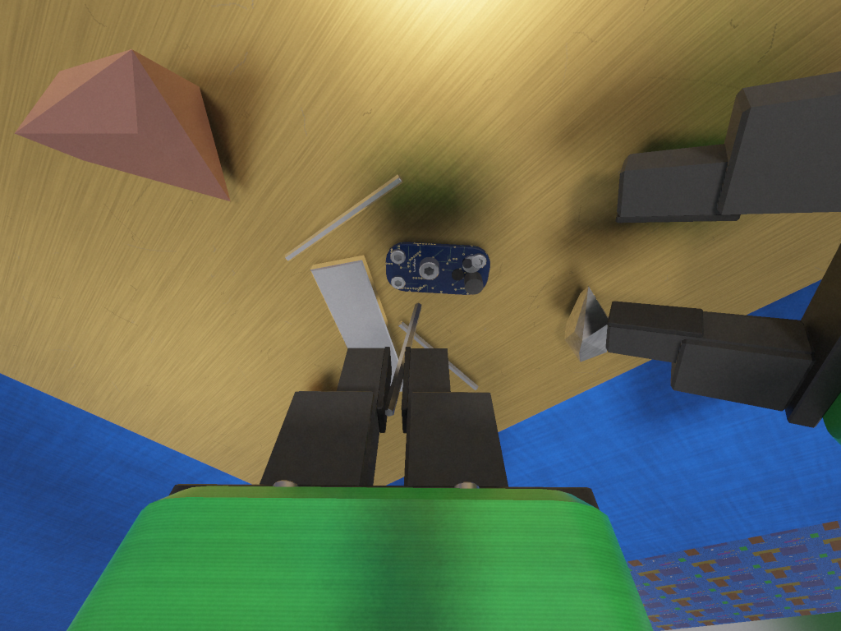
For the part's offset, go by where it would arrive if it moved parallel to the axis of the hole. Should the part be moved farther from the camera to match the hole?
No
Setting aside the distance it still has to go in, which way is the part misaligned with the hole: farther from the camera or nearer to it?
Farther
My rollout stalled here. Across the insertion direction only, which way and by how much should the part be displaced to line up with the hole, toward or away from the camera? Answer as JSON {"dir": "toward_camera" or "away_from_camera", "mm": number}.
{"dir": "toward_camera", "mm": 17.0}
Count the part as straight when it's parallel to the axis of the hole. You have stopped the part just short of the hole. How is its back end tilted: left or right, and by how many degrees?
Left, 6°
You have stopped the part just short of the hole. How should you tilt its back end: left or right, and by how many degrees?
Right, 6°
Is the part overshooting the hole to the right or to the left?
left
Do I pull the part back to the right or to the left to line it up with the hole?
right
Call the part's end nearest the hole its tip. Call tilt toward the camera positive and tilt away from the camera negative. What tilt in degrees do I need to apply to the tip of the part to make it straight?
+3°
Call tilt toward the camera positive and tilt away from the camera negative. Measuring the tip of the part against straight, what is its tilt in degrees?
-3°
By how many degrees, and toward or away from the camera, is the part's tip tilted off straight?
3 degrees, away from the camera.
